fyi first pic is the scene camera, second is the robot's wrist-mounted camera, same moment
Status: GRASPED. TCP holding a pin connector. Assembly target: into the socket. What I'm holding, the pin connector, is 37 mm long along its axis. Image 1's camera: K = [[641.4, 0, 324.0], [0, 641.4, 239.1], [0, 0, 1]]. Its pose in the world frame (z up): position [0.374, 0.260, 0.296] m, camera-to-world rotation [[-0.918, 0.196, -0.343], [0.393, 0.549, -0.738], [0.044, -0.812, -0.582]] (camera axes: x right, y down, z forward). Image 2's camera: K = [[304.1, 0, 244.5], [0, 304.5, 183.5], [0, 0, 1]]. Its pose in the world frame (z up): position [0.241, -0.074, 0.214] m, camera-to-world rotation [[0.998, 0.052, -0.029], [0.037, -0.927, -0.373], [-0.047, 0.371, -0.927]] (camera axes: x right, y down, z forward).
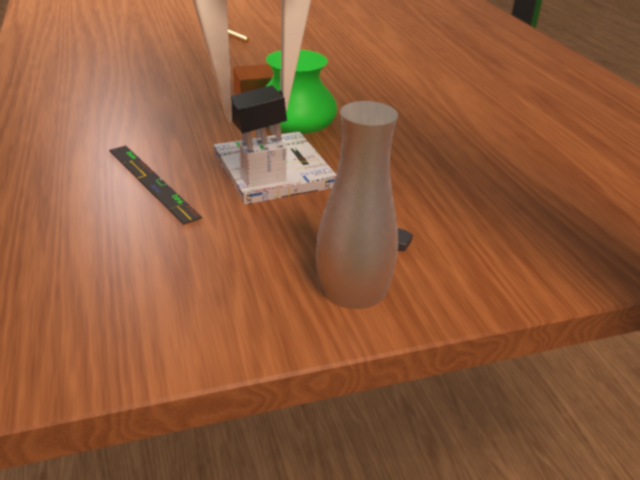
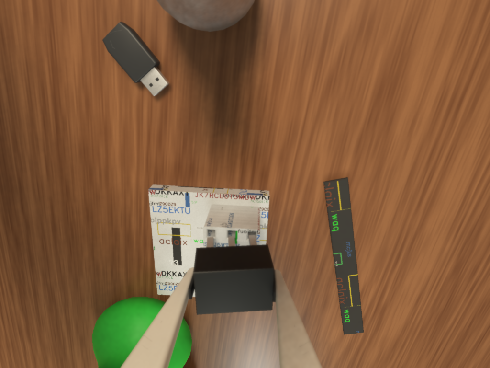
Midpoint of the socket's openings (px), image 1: [262, 144]
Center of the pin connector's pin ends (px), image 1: [262, 140]
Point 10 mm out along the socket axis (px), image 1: [262, 133]
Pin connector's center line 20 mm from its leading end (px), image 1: [258, 117]
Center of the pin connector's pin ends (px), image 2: [231, 247]
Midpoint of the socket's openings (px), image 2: [231, 243]
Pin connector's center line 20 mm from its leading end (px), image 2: [232, 269]
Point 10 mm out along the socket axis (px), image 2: [229, 253]
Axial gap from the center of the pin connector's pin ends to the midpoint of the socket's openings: 4.0 mm
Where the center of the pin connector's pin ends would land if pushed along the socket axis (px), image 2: [232, 243]
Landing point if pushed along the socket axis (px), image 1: [262, 144]

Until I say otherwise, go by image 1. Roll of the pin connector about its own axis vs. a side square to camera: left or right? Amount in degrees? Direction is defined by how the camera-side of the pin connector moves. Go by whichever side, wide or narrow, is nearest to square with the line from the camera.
17 deg right

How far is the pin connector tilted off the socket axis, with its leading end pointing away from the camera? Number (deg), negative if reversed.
3

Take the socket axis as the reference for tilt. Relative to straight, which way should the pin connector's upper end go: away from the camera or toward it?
Its upper end should go away from the camera.

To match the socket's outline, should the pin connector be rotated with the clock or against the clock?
with

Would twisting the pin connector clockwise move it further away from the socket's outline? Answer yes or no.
No

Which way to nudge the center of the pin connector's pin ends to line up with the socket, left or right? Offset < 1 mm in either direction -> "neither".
neither

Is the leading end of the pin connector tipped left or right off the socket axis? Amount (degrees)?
7 deg right

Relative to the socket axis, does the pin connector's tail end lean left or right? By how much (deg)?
7 deg left

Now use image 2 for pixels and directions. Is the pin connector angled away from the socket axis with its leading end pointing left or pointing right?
Left
